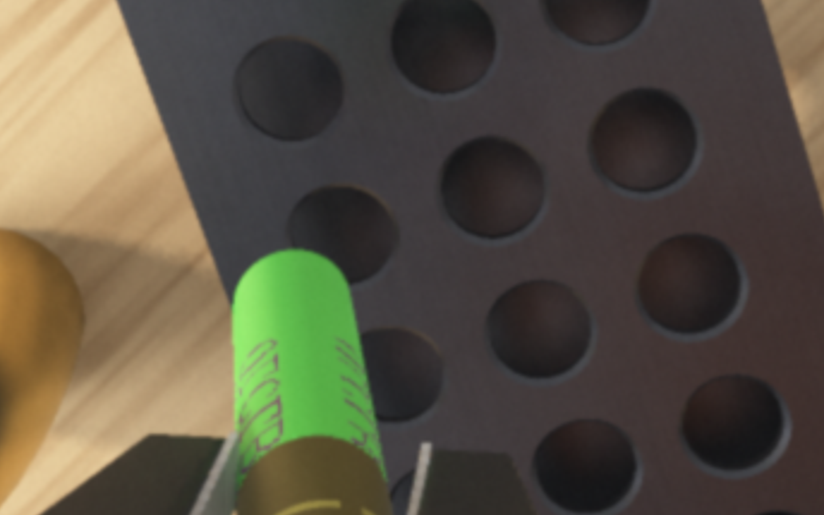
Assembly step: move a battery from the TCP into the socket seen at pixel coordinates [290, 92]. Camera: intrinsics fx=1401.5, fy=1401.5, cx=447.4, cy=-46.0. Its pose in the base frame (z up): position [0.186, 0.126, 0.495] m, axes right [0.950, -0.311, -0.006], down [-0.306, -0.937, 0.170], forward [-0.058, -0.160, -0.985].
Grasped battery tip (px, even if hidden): (292,302)
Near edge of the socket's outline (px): (307,43)
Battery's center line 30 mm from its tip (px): (310,485)
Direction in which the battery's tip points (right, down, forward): [-0.15, -0.19, 0.97]
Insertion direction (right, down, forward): [0.01, -0.17, 0.99]
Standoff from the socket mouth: 42.8 mm
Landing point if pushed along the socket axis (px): (332,156)

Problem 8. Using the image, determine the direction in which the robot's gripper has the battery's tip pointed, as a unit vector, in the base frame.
[-0.14, 0.07, -0.99]

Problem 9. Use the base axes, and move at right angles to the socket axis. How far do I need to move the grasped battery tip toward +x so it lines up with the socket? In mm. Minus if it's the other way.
-2.3

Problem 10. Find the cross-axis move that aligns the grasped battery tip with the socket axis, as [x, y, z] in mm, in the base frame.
[-2.3, 9.1, 0.0]

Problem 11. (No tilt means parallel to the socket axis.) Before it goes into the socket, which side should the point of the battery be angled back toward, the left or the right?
It should be angled back toward the right.

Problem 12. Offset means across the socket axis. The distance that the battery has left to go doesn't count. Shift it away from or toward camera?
Toward
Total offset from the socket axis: 9.4 mm
